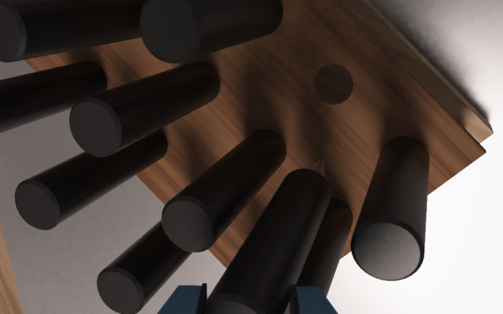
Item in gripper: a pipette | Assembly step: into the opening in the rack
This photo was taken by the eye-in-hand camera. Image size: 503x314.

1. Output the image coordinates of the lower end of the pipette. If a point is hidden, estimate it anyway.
(321, 162)
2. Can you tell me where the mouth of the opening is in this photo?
(332, 84)
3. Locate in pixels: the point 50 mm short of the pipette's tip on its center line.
(286, 228)
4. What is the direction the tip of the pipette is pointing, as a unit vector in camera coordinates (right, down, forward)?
[0.32, -0.38, 0.87]
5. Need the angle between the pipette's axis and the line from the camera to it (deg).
25.7°
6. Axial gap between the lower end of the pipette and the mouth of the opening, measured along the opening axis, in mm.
0.2 mm
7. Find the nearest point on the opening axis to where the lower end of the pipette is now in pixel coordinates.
(332, 84)
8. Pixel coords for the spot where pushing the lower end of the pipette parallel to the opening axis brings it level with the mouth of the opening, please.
(321, 161)
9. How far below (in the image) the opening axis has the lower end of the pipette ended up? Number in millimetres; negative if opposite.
29.5
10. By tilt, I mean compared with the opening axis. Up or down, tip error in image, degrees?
Up 3.5°
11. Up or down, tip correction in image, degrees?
Down 3.5°
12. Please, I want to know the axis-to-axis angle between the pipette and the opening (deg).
3.6°
